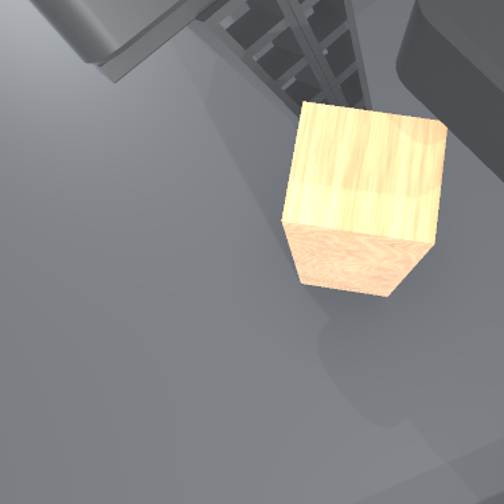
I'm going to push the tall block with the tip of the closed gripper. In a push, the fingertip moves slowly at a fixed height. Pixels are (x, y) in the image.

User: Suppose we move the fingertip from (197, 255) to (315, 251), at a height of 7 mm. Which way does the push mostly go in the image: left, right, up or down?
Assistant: right

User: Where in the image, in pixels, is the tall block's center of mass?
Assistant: (355, 223)

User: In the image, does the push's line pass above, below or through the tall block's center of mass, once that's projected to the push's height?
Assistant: Through it

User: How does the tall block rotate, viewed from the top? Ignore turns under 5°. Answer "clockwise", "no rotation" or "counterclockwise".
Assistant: no rotation
